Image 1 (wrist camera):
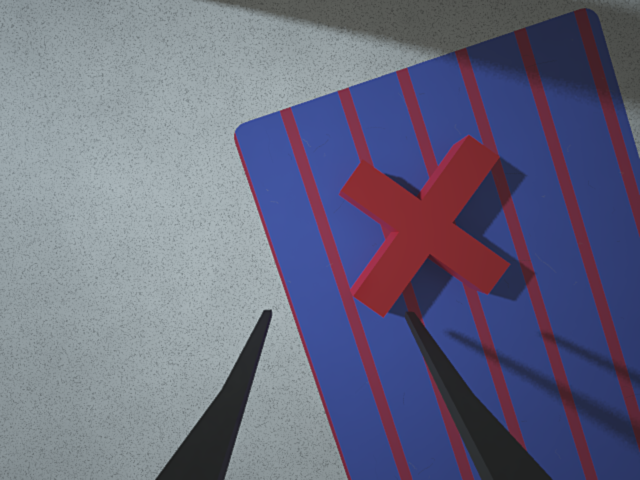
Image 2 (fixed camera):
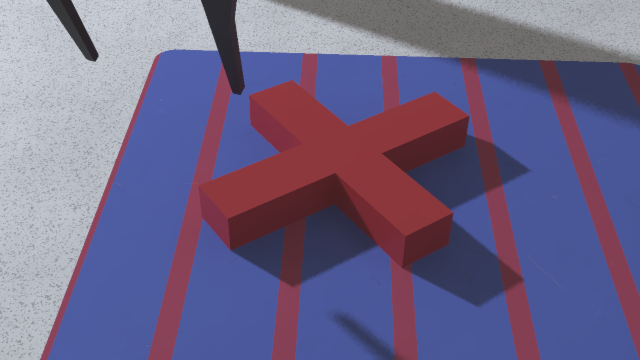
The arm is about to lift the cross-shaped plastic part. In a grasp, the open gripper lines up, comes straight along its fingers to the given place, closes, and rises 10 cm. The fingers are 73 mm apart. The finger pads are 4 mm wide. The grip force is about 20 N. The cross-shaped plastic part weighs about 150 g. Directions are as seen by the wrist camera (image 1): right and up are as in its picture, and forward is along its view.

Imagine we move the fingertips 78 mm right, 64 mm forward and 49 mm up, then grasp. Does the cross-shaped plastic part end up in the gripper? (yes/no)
yes

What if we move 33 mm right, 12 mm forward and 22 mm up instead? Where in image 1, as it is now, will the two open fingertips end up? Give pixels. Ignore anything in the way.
[330, 269] and [452, 270]

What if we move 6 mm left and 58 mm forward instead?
[279, 289] and [370, 290]

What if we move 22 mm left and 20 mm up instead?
[231, 276] and [364, 278]

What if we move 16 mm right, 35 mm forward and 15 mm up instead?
[305, 274] and [410, 276]

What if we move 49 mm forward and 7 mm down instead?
[285, 301] and [381, 302]

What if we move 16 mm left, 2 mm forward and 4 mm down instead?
[243, 318] and [374, 320]

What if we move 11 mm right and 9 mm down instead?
[292, 328] and [424, 330]
